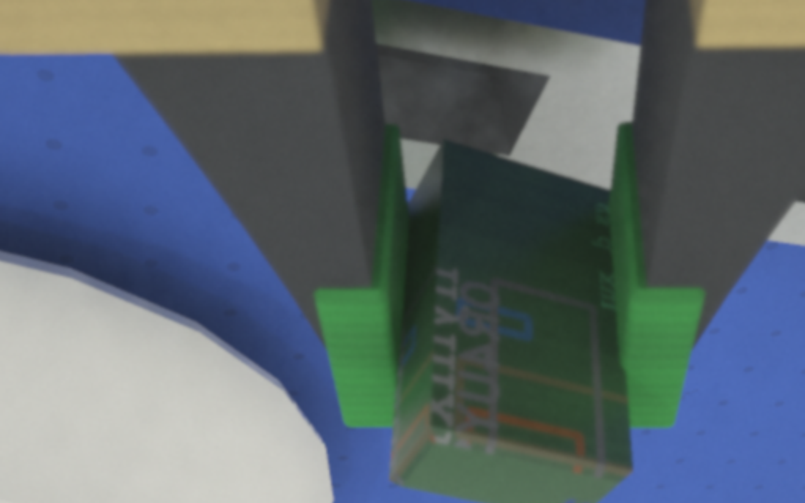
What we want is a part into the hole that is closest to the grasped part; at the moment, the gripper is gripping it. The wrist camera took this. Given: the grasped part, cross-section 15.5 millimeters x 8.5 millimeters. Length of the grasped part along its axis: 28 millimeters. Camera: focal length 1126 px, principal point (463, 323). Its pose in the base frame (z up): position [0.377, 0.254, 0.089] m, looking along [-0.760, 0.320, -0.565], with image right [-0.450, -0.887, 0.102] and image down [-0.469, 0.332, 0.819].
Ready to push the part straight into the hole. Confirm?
Not yet. Swing the part's tail end 7 deg right, pivoting on its tip. Twist it 4 deg counterclockwise, as seen from its tail end. Shift the part 5 mm left. Then push it straight in.
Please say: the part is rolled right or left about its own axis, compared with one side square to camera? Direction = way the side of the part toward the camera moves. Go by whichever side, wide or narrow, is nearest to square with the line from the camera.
right
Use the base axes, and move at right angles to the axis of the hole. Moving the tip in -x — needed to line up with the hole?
no
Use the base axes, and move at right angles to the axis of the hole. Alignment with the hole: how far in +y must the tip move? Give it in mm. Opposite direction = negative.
4
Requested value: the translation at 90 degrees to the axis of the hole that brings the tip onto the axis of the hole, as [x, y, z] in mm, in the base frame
[2.2, 4.4, 0.0]
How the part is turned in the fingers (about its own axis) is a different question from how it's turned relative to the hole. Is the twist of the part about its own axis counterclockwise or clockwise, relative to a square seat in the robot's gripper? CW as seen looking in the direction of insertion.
clockwise
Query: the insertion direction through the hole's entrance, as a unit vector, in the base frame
[0.00, 0.00, -1.00]
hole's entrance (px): (440, 102)
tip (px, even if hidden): (509, 190)
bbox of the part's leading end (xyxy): [418, 140, 600, 236]
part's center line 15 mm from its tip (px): (509, 332)
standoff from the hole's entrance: 11 mm
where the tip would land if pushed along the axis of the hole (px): (493, 98)
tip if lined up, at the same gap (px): (452, 195)
